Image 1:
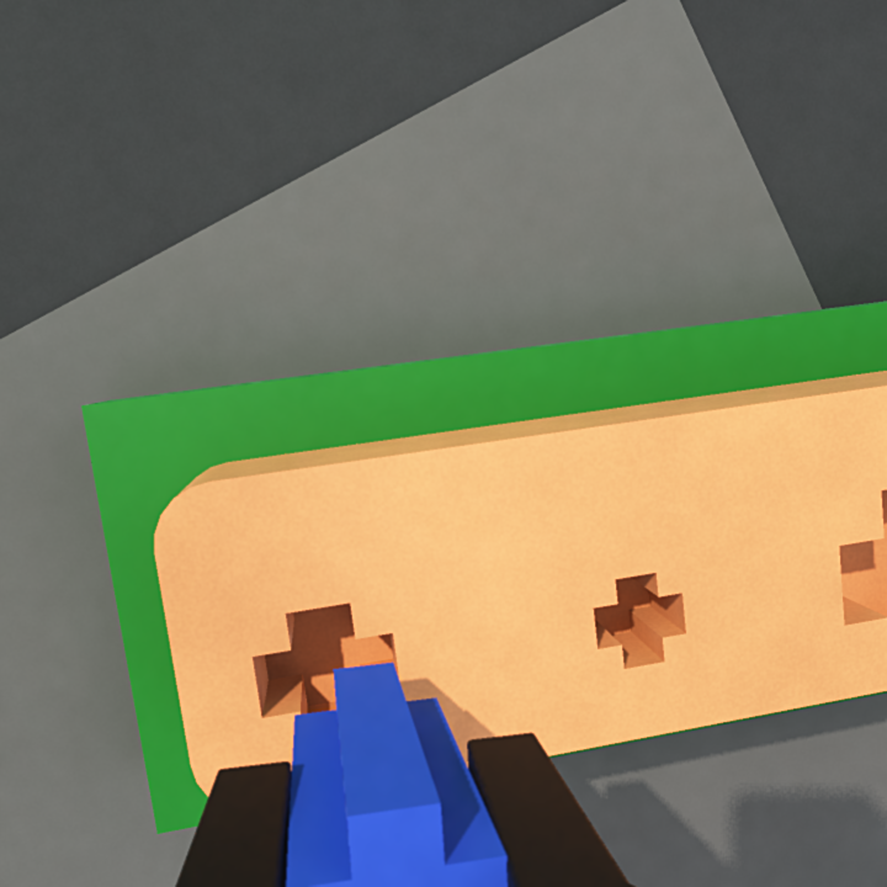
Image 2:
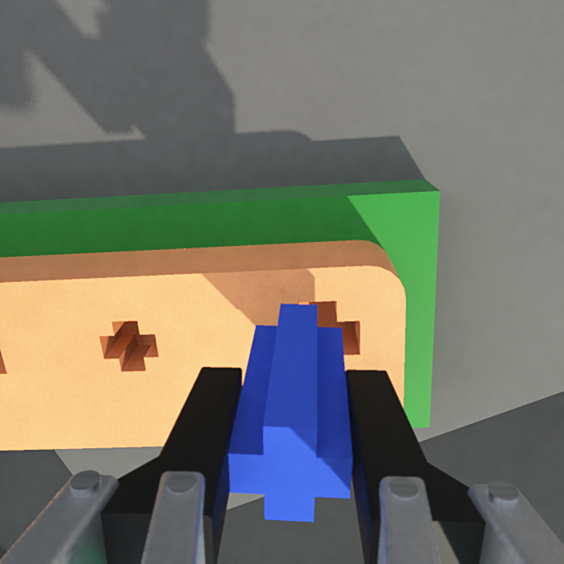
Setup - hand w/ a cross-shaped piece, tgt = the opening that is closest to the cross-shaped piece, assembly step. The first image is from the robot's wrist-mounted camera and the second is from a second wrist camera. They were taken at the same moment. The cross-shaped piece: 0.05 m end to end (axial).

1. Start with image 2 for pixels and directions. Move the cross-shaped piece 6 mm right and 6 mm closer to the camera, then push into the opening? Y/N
No. That move goes the wrong way. Swing the cross-shaped piece's rear end 3° closer to the camera, pivoting on its tip. Roll it 4° counterclockwise, as seen from its rear end. Move the cross-shaped piece 6 mm right and 6 mm farther from the camera. Then guide it straight in.
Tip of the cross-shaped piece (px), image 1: x=368, y=735
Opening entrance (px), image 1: x=327, y=675
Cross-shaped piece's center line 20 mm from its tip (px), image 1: x=378, y=790
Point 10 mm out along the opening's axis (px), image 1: x=328, y=698
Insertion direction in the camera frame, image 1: [-0.14, -0.10, 0.98]
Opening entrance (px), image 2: x=318, y=339
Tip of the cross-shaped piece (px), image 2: x=298, y=341
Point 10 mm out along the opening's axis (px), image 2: x=319, y=355
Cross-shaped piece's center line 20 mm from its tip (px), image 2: x=295, y=384
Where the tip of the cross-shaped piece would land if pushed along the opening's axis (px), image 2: x=298, y=321
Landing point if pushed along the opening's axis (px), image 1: x=364, y=702
